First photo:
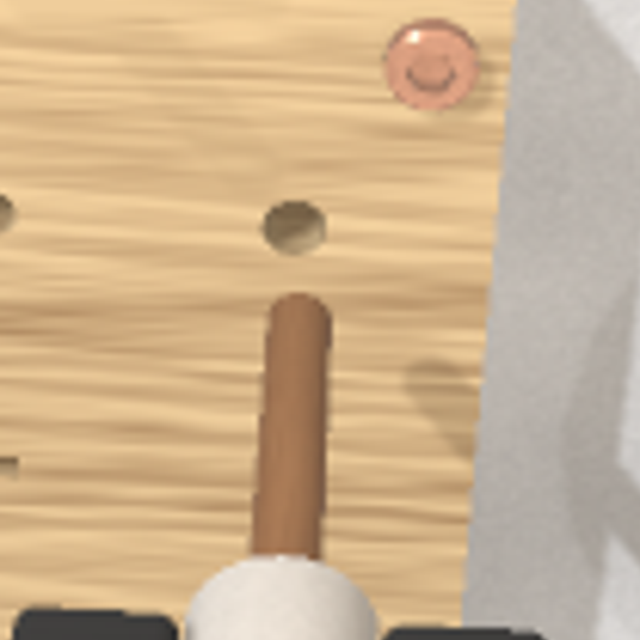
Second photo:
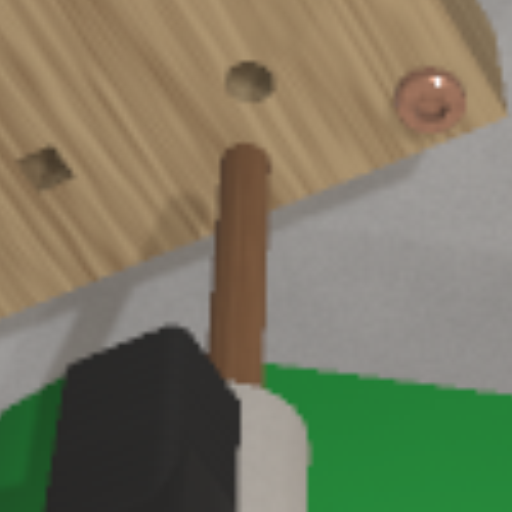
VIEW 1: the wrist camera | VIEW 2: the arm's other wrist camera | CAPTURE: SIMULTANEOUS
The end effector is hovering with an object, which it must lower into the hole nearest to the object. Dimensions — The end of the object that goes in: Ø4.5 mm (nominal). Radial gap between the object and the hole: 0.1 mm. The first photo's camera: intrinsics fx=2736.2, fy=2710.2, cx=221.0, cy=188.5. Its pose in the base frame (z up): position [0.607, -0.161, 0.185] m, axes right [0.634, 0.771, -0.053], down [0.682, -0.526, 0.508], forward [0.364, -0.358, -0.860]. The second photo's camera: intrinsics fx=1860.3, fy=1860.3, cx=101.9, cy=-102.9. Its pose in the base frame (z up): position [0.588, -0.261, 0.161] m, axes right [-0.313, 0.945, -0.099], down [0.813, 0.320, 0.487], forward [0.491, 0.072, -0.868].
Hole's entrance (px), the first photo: (294, 228)
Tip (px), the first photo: (299, 319)
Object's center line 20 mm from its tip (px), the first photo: (289, 492)
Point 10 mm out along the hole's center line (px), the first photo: (290, 302)
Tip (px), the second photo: (245, 163)
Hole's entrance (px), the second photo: (249, 82)
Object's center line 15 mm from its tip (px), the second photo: (239, 273)
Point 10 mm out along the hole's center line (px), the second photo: (246, 145)
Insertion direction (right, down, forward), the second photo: [0.10, -0.49, 0.87]
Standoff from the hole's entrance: 11.6 mm
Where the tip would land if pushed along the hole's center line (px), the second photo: (249, 89)
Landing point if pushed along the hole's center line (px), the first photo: (304, 233)
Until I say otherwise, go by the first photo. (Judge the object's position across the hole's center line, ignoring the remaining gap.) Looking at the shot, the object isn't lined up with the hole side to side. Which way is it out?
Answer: Right
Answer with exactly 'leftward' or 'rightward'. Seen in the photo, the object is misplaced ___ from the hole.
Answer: rightward
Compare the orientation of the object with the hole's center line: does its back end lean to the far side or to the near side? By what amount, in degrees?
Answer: 0°
